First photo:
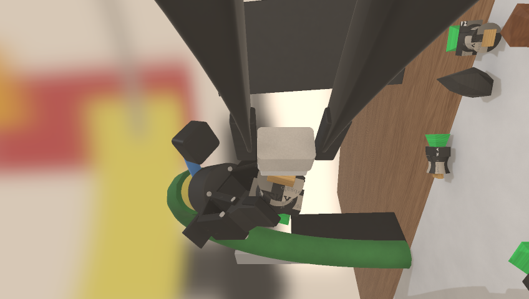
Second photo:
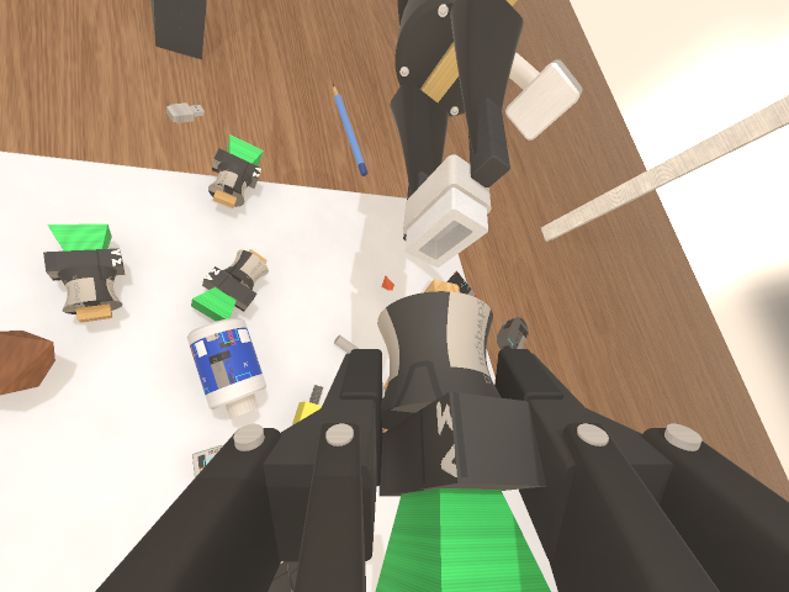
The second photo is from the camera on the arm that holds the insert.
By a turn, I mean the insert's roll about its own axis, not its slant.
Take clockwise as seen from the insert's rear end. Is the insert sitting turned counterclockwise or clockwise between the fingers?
clockwise
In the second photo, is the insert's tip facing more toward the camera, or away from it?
away
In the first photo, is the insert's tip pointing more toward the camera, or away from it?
toward
